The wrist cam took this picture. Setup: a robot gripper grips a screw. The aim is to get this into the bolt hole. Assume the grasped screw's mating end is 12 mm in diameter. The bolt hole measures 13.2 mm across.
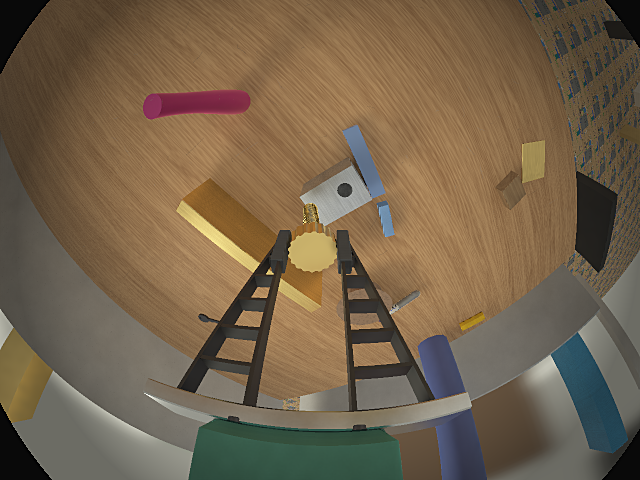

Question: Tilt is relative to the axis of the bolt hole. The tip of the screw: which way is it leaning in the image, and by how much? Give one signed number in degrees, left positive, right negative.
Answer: 5°
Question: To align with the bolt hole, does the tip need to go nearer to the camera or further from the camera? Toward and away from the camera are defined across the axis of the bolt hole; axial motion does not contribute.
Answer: Nearer
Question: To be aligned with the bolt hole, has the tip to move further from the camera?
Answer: No
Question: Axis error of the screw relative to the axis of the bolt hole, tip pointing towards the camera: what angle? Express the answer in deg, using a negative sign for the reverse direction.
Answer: 0
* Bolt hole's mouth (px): x=344, y=190
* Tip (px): x=310, y=209
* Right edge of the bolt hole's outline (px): x=352, y=190
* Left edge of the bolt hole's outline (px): x=337, y=190
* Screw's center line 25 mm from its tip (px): x=311, y=224
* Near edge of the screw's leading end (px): x=310, y=202
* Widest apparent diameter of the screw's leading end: 15 px
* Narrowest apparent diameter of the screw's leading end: 13 px
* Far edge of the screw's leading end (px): x=310, y=215
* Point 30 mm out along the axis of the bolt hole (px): x=347, y=204
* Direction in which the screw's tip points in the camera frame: [-0.09, -0.54, 0.84]
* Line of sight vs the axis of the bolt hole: 20°
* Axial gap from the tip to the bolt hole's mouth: 20.1 mm
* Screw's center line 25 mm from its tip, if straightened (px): x=308, y=224
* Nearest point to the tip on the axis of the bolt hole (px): x=346, y=199
